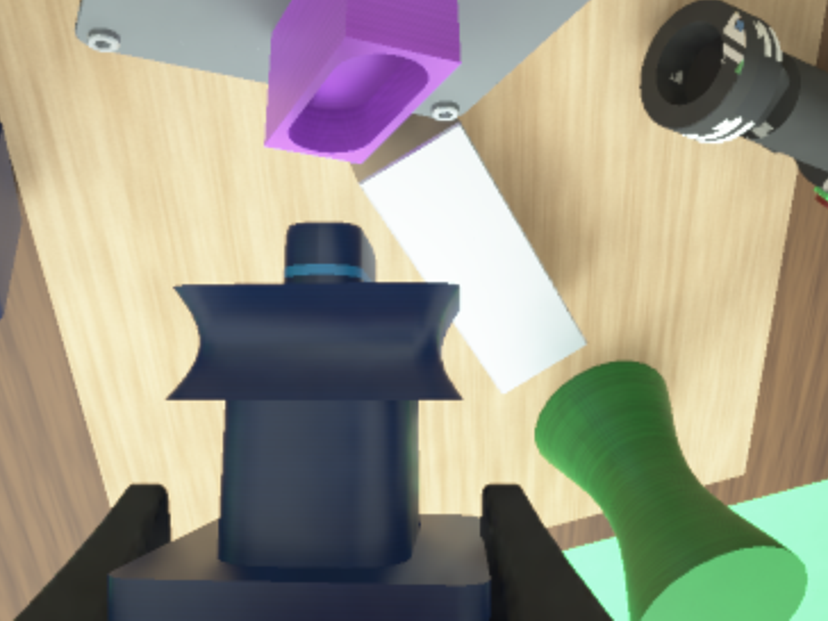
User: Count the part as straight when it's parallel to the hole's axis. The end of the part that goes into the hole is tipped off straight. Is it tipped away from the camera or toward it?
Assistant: toward
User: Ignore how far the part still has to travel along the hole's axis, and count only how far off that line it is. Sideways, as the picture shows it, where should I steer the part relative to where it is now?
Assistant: Further right
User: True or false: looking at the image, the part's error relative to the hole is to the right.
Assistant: False
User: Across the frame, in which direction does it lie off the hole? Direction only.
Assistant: left
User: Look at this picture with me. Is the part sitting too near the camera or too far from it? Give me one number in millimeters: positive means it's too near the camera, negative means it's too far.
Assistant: +1 mm
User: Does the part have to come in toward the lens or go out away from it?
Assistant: out
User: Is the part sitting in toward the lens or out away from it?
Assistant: in
